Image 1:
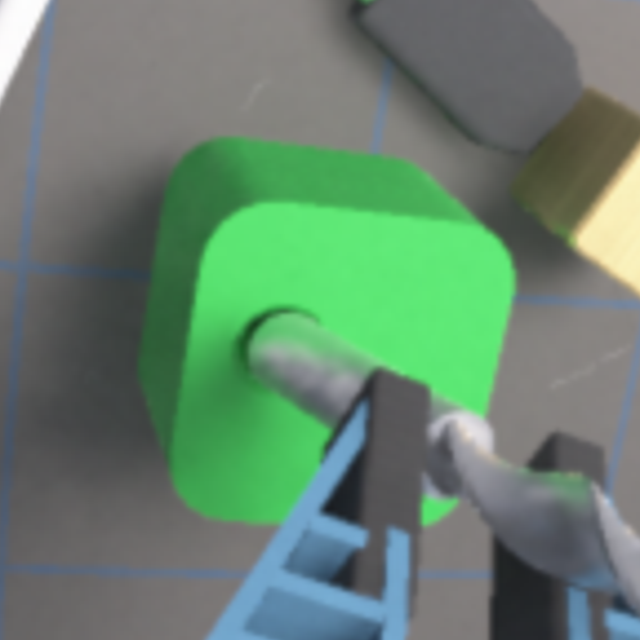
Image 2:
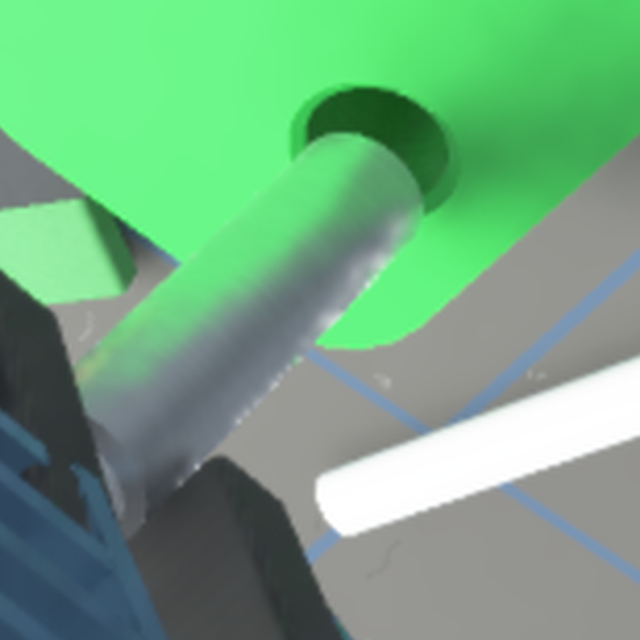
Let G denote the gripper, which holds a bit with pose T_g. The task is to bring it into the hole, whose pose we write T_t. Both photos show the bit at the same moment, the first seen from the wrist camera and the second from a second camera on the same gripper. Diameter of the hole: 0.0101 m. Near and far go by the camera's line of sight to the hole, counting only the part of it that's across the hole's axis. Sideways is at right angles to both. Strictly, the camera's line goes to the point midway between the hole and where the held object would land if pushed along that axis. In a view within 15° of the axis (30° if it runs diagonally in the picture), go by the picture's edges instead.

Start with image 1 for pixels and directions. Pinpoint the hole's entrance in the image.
(281,351)
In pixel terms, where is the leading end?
(281,349)
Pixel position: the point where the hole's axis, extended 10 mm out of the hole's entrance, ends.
(299,382)
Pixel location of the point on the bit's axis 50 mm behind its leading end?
(521,497)
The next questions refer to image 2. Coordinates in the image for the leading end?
(364,187)
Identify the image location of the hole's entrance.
(372,153)
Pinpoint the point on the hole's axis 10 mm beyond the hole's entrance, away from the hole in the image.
(344,233)
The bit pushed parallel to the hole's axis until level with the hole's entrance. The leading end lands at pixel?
(371,168)
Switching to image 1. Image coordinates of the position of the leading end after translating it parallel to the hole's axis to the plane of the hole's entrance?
(277,341)
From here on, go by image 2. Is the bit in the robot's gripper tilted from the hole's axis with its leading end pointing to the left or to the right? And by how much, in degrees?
Right, 15.3°
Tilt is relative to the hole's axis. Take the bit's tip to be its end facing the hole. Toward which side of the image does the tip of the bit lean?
Right
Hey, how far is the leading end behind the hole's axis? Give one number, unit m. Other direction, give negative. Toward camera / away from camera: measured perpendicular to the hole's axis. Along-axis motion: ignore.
0.001
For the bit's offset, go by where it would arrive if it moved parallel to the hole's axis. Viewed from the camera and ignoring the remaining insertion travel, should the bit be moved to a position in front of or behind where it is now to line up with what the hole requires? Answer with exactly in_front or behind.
in_front
